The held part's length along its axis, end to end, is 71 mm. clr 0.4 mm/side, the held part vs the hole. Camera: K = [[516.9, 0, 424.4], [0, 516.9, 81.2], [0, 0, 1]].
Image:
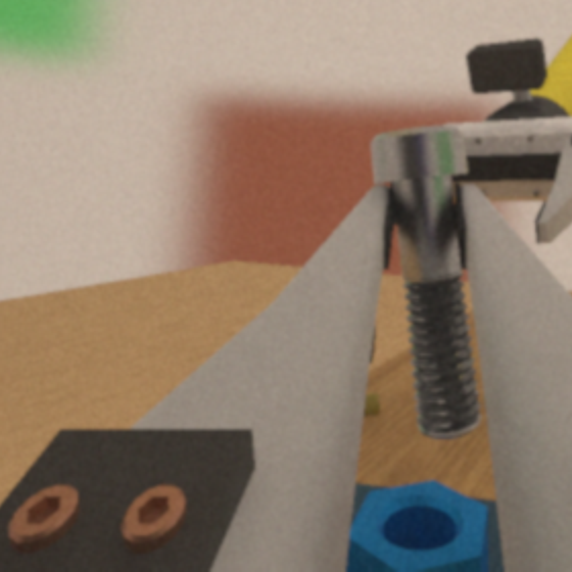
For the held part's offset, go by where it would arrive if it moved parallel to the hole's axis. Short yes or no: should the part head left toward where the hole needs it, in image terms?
Yes
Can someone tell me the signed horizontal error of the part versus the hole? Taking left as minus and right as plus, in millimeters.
+7 mm
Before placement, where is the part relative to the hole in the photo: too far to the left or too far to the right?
It's too far to the right.
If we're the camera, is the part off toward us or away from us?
away from us
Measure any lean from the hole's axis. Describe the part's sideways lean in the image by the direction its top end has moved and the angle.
Left, 7°
